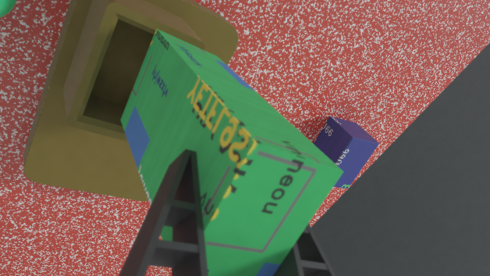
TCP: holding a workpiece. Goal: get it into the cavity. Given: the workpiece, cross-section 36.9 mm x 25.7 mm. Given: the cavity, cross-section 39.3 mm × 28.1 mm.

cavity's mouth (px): (136, 84)
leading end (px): (168, 88)
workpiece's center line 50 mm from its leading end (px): (209, 150)
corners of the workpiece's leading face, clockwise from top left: (156, 28), (217, 56), (178, 137), (120, 119)
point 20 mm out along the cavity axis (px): (146, 110)
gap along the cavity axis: 3.0 mm
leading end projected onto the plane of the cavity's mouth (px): (166, 84)
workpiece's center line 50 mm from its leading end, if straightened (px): (209, 162)
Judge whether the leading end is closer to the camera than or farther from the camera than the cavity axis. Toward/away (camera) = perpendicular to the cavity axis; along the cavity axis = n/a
farther
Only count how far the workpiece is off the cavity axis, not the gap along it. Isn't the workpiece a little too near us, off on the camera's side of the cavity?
No
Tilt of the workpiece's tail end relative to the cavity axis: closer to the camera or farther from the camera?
closer
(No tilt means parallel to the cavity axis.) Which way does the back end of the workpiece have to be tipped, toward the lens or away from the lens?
Away from the lens
